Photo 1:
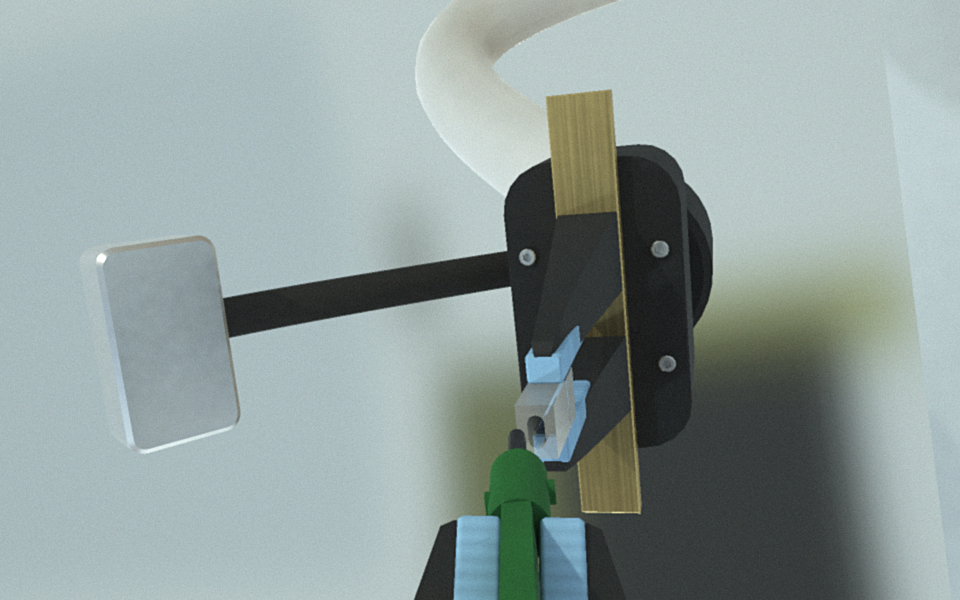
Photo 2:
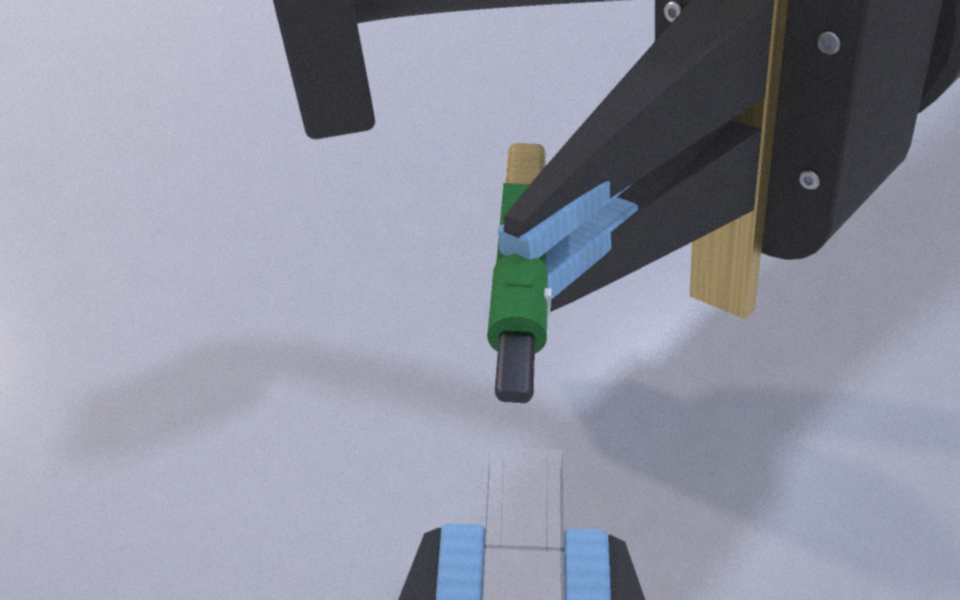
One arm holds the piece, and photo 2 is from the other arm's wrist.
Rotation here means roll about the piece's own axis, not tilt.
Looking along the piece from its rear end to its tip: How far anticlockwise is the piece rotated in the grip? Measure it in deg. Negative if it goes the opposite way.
8

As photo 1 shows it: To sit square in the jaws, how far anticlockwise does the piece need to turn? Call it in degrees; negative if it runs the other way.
-8

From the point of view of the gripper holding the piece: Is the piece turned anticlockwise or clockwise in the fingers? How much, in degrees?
Anticlockwise, 8 degrees

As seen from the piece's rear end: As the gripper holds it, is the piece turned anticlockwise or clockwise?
Anticlockwise
